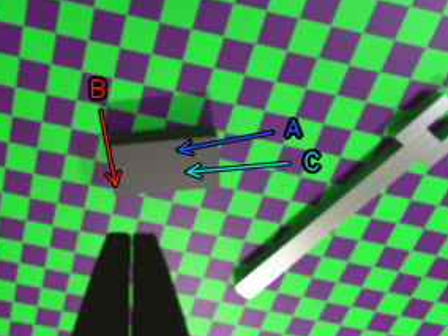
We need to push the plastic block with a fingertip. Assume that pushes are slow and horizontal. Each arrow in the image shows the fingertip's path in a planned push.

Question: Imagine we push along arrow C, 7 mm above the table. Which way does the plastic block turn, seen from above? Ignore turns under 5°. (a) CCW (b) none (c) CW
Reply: c
